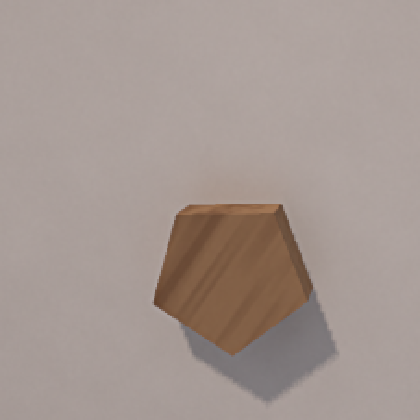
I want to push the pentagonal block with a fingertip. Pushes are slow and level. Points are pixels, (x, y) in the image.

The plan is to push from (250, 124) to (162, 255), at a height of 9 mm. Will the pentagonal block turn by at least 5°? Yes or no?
Yes
